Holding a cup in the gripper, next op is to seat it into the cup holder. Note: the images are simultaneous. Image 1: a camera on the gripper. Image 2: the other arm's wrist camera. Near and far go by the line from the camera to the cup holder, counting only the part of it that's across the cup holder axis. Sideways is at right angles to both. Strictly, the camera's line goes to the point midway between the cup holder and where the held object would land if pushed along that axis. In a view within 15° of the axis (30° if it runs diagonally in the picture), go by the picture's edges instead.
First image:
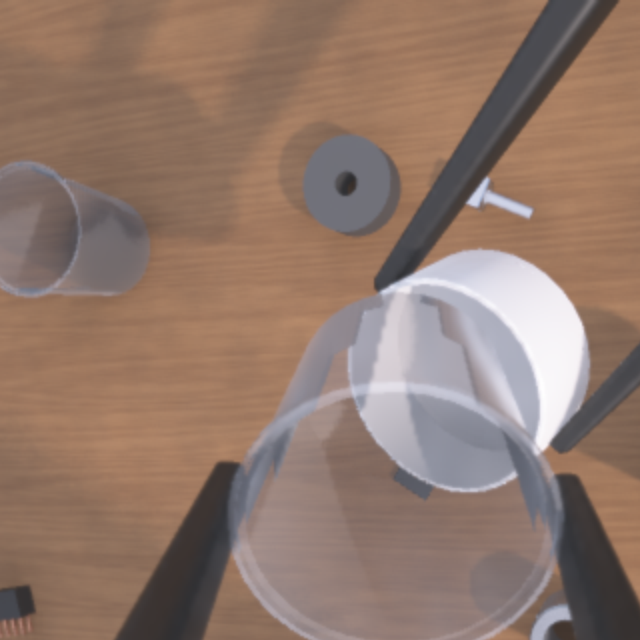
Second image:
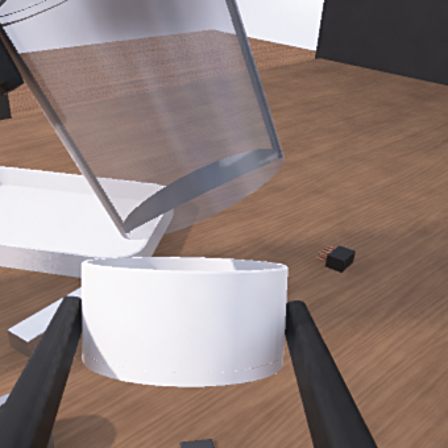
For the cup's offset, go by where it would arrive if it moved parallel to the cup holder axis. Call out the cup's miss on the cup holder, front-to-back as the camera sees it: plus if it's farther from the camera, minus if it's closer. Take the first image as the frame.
-6 mm

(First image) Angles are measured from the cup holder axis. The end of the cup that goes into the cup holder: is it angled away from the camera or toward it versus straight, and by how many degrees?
Away from the camera, 25°

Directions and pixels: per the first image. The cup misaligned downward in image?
No

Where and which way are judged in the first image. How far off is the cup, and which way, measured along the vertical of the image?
5 mm toward the top

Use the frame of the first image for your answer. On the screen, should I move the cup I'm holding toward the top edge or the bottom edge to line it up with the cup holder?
bottom

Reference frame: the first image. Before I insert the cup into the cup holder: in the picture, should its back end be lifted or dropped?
Lifted

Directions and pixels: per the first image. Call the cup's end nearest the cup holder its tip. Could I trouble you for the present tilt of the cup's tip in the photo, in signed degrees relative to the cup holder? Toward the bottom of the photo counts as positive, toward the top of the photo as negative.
-20°

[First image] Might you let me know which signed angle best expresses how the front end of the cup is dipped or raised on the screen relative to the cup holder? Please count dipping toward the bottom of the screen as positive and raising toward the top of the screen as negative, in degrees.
-20°
